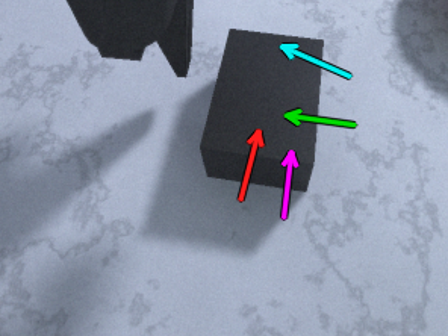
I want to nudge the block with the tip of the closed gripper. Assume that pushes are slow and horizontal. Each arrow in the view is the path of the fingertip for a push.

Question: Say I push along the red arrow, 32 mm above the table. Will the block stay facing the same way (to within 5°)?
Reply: Yes
